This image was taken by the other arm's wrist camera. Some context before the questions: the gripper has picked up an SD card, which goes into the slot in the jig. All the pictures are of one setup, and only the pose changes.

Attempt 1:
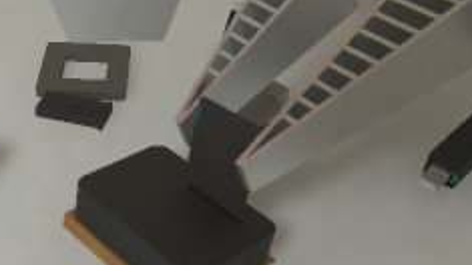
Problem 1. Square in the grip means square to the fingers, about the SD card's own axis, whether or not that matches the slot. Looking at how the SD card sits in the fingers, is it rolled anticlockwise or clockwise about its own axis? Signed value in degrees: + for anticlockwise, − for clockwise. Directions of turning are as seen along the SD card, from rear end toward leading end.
7
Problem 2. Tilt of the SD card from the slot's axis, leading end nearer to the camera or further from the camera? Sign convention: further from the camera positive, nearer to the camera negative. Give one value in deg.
0
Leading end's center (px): (213, 193)
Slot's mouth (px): (214, 204)

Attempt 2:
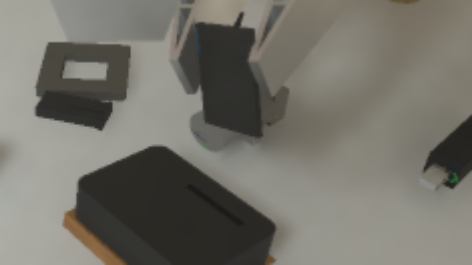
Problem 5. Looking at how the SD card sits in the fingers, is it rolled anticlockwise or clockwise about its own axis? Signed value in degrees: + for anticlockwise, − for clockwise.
-24
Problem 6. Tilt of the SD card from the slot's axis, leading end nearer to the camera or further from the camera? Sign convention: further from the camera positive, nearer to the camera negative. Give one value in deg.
-12
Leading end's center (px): (232, 129)
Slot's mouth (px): (214, 204)

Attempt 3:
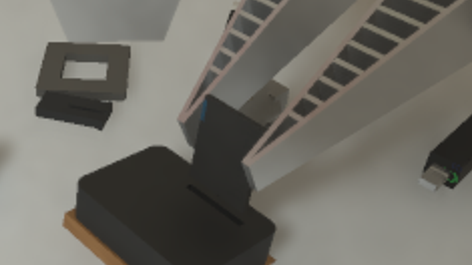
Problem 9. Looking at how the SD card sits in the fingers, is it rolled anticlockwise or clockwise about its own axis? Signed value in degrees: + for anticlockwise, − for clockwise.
0
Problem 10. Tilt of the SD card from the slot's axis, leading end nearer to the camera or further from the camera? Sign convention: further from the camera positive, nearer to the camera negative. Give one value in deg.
0
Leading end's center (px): (217, 193)
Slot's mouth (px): (214, 204)

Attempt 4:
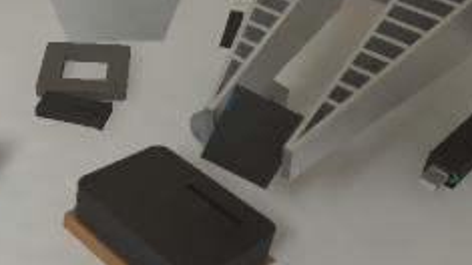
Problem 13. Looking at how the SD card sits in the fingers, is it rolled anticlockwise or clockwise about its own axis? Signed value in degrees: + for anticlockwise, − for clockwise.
18
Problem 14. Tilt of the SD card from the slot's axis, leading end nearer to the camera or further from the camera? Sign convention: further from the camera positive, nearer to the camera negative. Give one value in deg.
8
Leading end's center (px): (233, 171)
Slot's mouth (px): (214, 204)

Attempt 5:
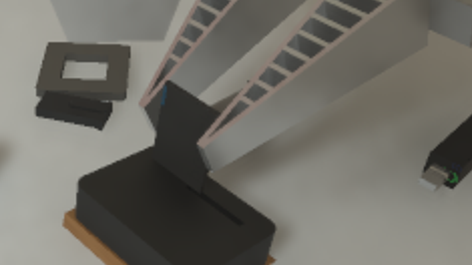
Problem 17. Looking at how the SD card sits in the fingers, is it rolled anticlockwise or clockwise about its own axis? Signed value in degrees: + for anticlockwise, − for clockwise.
0
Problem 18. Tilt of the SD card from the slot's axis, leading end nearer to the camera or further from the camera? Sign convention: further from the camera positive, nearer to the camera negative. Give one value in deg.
1
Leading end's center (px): (177, 174)
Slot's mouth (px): (214, 204)

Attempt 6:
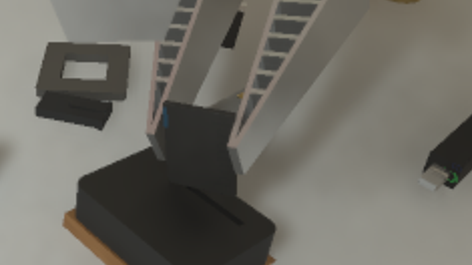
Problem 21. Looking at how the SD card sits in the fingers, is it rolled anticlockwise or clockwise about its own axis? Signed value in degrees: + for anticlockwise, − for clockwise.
-1
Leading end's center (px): (202, 188)
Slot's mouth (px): (214, 204)

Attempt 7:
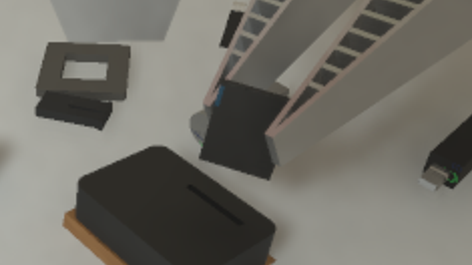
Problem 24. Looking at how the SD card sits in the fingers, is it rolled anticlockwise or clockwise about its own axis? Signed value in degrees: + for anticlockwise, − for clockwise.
30
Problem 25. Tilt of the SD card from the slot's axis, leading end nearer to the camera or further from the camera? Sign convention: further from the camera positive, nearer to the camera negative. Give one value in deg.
5
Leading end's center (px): (234, 168)
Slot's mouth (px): (214, 204)

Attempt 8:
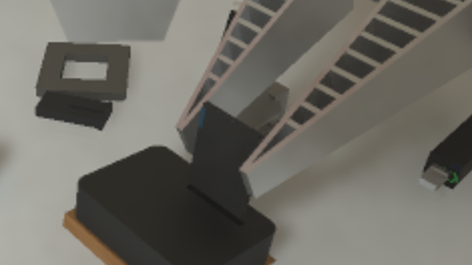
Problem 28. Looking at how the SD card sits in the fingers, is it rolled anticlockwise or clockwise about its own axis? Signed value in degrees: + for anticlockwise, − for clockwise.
0
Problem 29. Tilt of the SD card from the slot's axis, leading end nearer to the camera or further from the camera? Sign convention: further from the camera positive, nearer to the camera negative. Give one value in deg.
0
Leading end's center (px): (215, 199)
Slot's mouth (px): (214, 204)
